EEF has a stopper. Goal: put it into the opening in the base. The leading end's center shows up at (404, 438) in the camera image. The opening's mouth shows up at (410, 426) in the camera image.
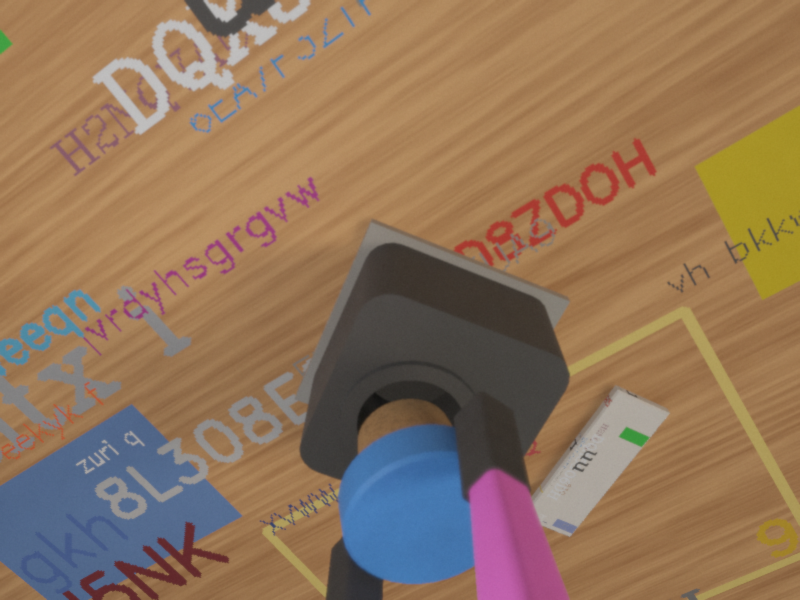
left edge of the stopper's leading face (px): (357, 443)
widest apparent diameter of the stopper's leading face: 95 px
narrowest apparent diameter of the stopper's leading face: 74 px
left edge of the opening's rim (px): (356, 426)
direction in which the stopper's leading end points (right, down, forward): [-0.17, -0.45, 0.88]
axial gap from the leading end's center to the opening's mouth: 2.4 mm
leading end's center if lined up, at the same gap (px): (411, 431)
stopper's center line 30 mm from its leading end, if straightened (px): (404, 519)
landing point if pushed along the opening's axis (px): (404, 432)

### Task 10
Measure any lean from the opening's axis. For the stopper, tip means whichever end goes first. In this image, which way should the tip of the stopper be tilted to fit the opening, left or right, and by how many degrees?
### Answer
Right, 10 degrees

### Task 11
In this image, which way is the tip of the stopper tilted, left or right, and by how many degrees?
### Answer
Left, 10 degrees

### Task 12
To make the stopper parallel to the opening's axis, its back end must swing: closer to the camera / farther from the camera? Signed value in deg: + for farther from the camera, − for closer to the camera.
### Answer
-1

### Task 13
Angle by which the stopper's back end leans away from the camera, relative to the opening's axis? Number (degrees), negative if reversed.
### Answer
+1

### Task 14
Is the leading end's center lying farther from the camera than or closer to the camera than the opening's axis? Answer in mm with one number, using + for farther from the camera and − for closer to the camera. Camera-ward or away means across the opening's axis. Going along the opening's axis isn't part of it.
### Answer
+2.2

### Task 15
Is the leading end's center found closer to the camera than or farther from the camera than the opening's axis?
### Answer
farther
